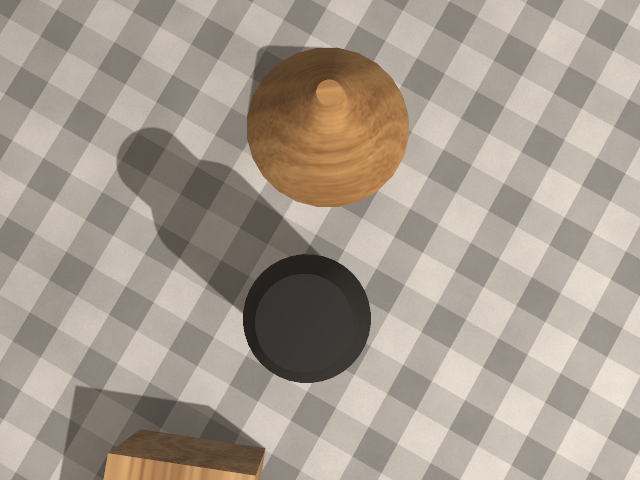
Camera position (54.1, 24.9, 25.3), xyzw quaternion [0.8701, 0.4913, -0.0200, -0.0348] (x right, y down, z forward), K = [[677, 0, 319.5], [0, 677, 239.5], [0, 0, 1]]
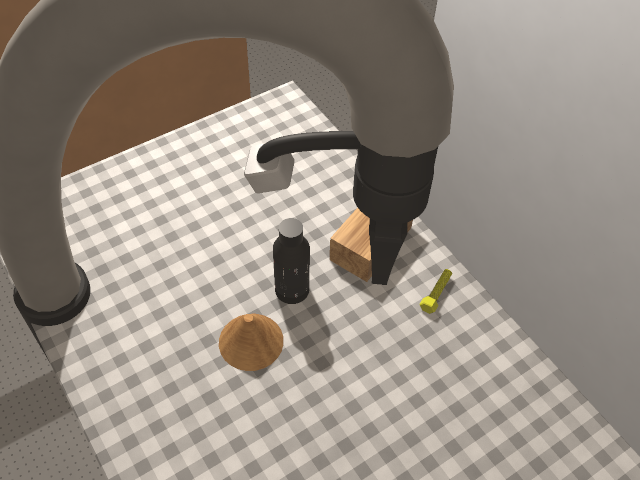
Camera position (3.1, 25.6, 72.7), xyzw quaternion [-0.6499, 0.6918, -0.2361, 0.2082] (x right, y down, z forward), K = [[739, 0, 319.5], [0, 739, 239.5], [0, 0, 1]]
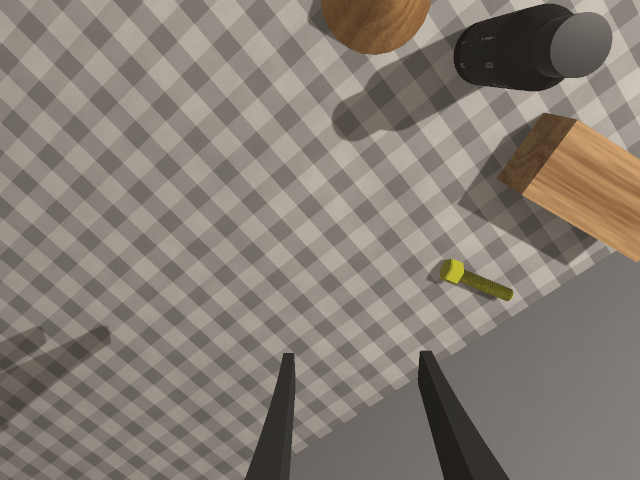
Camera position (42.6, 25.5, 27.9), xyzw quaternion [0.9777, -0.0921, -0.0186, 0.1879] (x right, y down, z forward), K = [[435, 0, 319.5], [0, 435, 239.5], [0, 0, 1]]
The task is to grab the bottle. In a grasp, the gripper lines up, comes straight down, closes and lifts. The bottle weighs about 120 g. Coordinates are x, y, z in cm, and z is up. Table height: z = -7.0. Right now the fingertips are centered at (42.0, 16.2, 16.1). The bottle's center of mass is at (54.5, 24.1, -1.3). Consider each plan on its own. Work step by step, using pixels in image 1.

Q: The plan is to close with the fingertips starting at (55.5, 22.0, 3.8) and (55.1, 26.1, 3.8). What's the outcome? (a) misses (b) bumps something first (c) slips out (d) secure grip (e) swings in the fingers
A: Open fingertips: (264, 381) and (368, 304)
Their height above the table: 10.8 cm
Way in: clear.
The fingers overlap it by 2.2 cm from their tips.
Width at the pads: 2.7 cm
Once gripped, the pads press on it head-on.
Weight: about 120 g
Center of mass: (308, 315), 0.8 cm horizontally from the middle of where it's gripped
The pads can hold that.
Answer: d

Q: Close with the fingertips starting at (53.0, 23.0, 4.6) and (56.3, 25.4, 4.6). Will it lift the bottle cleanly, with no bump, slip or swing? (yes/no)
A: Open fingertips: (246, 297) and (371, 347)
Their height above the table: 11.6 cm
Way in: clear.
The fingers overlap it by 1.4 cm from their tips.
Width at the pads: 2.7 cm
Once gripped, the pads press on it head-on.
Weight: about 120 g
Center of mass: (308, 315), 0.0 cm horizontally from the middle of where it's gripped
The pads can hold that.
Answer: yes

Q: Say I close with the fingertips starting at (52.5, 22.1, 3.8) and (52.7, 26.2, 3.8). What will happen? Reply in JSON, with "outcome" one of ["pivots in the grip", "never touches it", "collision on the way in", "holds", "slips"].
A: Open fingertips: (218, 299) and (330, 235)
Their height above the table: 10.8 cm
Way in: clear.
The fingers overlap it by 2.2 cm from their tips.
They meet a corner or a slope.
That's too steep for friction to hold.
Answer: {"outcome": "slips"}
